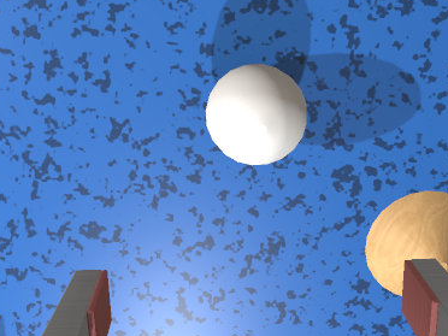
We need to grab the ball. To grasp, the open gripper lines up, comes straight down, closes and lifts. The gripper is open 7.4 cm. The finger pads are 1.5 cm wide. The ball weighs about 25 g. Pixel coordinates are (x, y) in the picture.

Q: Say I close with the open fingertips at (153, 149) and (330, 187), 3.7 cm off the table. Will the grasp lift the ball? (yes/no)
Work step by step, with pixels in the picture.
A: Way in: clear.
The fingers overlap it by 0.2 cm from their tips.
They meet a corner or a slope.
That's too steep for friction to hold.
Answer: no
